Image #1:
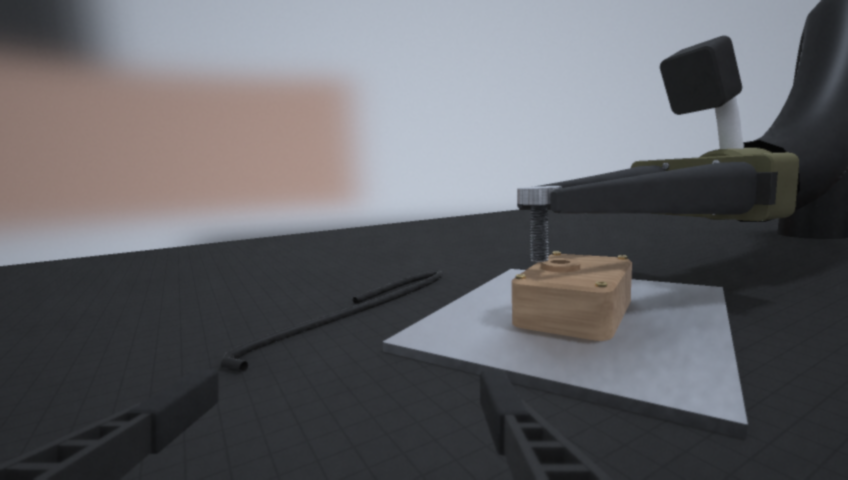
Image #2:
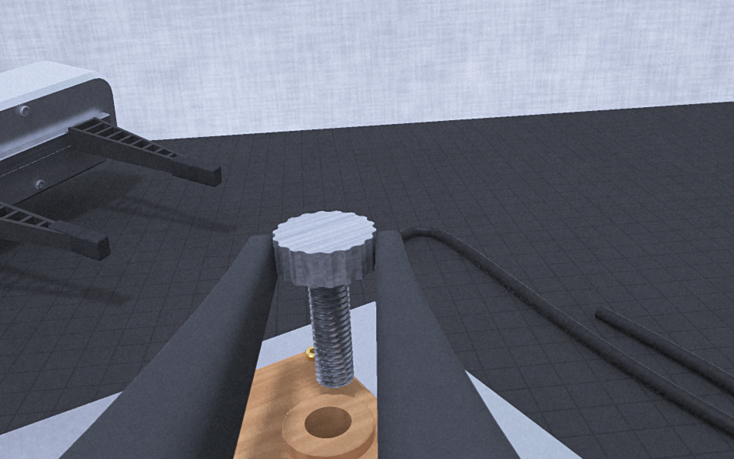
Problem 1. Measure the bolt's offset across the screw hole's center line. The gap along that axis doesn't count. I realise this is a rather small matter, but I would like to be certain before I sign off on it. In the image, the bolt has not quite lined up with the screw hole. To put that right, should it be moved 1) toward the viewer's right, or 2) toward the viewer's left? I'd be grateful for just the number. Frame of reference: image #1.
1
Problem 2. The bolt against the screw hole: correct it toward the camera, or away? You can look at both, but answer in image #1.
away
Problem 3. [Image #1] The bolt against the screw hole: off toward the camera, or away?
toward the camera
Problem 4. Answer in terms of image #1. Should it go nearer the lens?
No
